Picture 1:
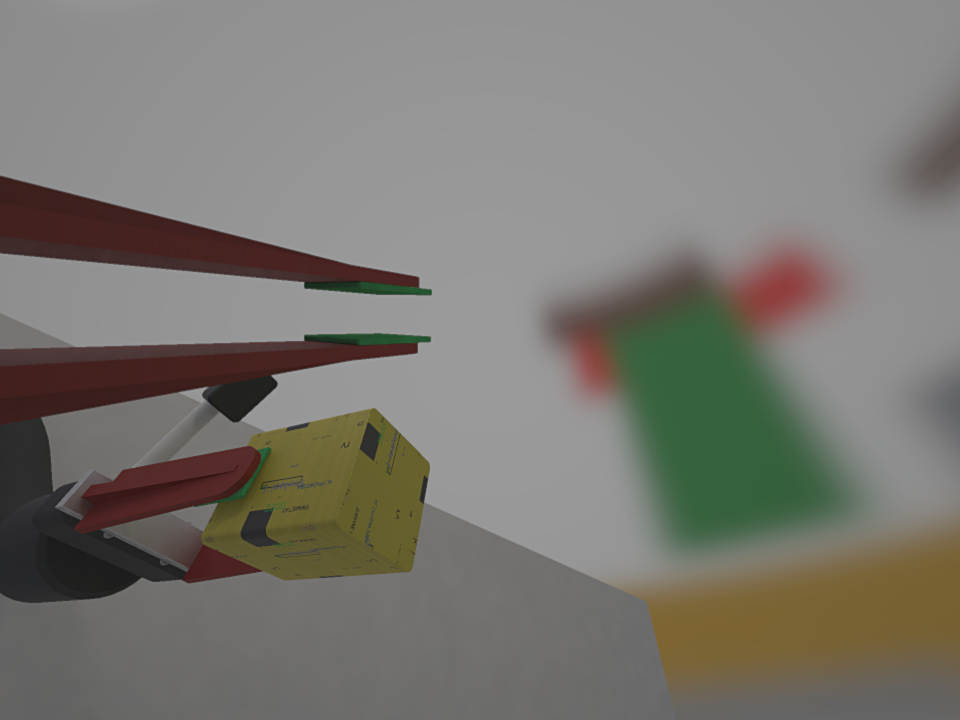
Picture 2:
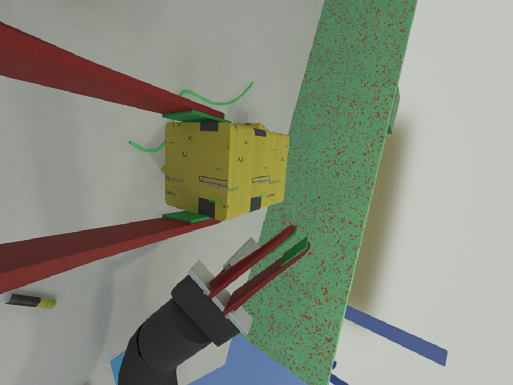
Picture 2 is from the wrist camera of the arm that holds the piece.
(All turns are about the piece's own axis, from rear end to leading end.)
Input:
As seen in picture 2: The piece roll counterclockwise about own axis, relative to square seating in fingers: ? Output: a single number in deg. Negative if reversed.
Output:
-5
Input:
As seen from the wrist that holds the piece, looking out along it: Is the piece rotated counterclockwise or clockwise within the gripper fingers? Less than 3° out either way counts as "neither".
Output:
Clockwise
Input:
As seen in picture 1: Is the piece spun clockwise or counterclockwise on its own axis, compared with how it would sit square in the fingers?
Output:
Counterclockwise
